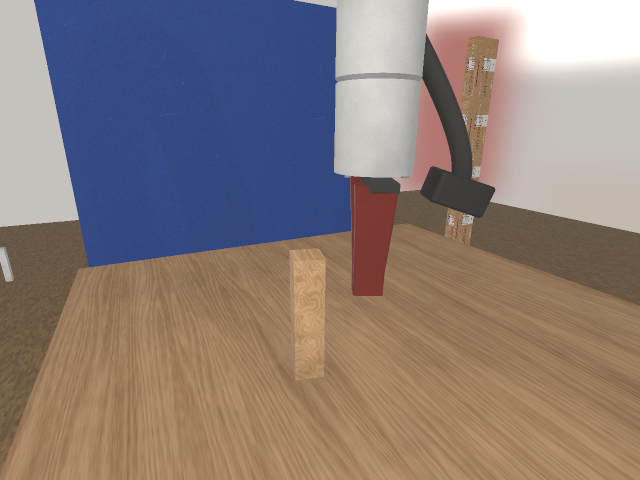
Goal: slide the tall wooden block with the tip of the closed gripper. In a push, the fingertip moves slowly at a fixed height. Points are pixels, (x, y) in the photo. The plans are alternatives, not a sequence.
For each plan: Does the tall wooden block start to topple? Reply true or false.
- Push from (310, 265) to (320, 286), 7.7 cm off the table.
true
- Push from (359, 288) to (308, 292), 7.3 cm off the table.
true
